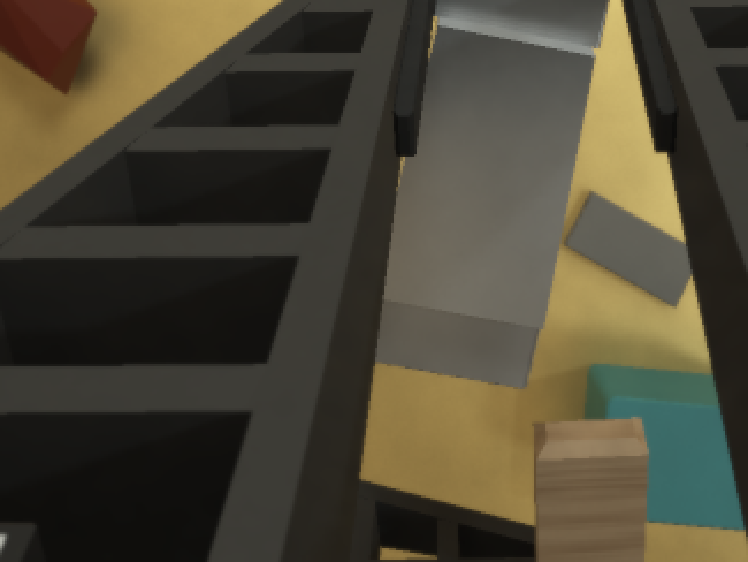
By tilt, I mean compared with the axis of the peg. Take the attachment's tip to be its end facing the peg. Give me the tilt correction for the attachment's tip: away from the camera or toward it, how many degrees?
Away from the camera, 12°
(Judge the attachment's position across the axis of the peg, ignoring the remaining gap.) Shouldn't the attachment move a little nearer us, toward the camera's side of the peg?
No
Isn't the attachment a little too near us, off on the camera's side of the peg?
Yes
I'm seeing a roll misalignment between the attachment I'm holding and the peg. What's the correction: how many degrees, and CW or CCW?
2° CCW
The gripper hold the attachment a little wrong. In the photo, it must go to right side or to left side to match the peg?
Right side
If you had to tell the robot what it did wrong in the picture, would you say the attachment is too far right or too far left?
I'd say it's too far left.
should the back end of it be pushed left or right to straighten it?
left
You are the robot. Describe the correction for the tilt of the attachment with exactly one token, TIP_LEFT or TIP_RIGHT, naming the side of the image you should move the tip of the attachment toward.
TIP_RIGHT
